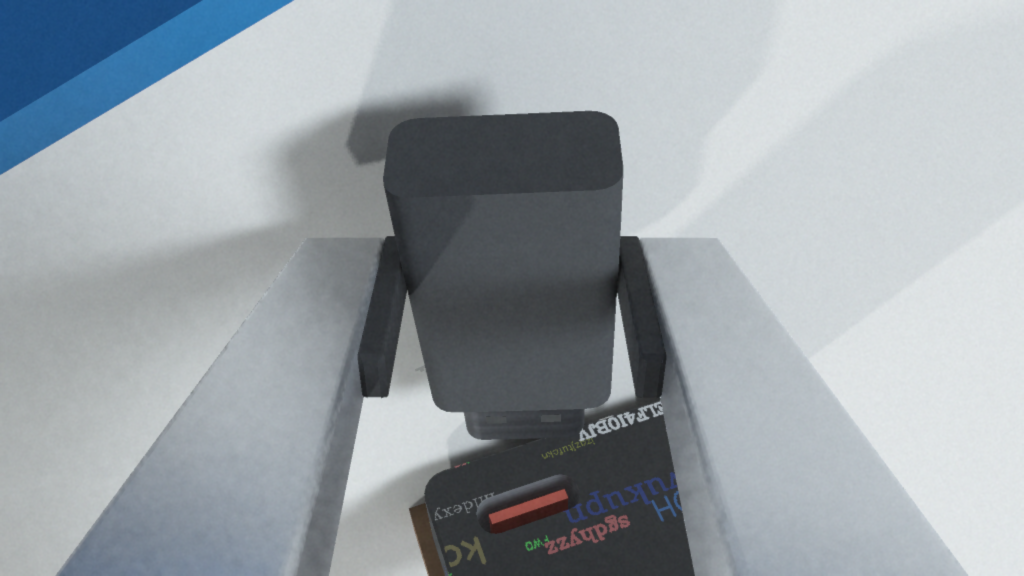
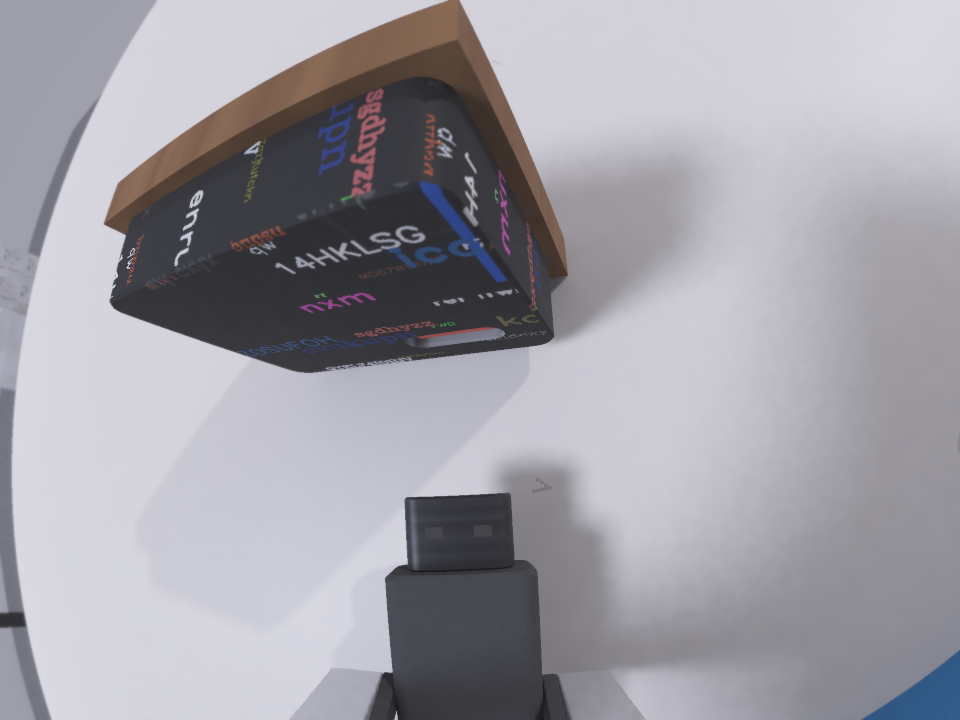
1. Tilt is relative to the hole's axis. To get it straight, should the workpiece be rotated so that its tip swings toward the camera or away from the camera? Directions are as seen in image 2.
Toward the camera

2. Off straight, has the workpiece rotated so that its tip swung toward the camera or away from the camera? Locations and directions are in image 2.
Away from the camera

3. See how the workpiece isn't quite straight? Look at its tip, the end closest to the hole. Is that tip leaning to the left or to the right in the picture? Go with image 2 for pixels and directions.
Left

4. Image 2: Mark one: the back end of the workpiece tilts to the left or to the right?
right

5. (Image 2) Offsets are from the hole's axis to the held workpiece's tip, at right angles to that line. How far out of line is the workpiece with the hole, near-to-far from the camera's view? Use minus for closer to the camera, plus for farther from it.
-1 mm

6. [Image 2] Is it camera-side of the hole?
Yes.

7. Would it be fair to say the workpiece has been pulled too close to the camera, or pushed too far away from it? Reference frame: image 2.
pulled
